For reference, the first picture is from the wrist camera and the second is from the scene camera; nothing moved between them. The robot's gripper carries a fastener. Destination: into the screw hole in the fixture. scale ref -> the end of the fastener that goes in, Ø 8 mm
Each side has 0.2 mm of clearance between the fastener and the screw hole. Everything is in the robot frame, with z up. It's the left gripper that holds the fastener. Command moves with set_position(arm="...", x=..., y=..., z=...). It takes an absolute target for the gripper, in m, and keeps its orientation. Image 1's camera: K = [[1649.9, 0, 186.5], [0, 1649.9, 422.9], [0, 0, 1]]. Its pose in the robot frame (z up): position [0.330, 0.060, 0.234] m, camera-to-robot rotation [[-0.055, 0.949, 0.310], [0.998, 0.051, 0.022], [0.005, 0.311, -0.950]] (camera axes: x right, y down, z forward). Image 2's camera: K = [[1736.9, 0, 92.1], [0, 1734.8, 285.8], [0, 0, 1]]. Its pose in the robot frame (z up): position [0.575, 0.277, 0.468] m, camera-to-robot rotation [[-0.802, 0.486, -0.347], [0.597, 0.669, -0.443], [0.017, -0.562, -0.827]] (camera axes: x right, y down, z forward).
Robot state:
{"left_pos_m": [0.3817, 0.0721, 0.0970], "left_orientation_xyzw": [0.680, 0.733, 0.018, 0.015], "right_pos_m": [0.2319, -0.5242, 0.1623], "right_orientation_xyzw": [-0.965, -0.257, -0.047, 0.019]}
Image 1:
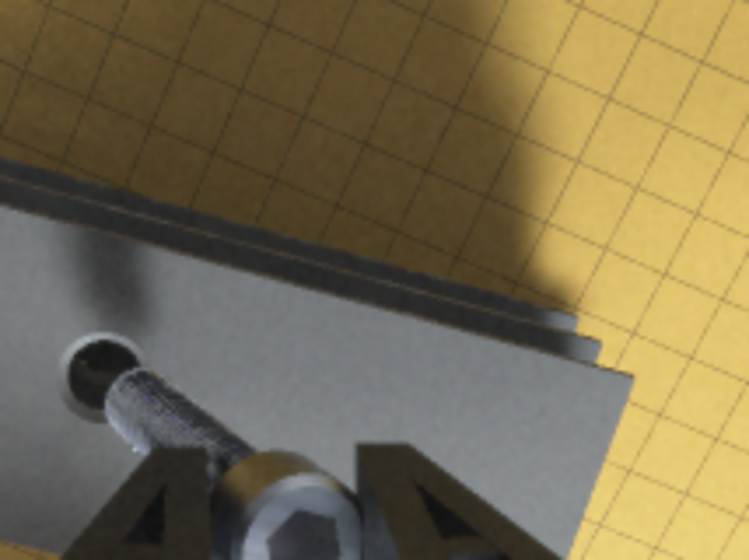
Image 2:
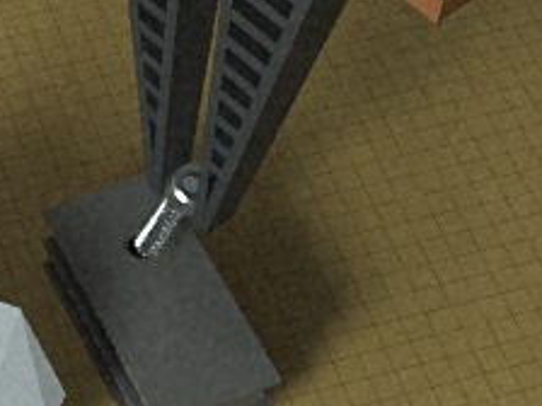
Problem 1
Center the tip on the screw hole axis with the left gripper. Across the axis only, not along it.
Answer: set_position(arm="left", x=0.3808, y=0.0681, z=0.0970)

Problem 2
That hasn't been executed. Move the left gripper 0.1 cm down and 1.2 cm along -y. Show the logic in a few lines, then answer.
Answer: Now at [0.3817, 0.0721, 0.0970]
Move by [0.0000, -0.0120, -0.0010]
x: 0.3817 + 0.0000 = 0.3817
y: 0.0721 - 0.0120 = 0.0601
z: 0.0970 - 0.0010 = 0.0960
So: set_position(arm="left", x=0.3817, y=0.0601, z=0.0960)
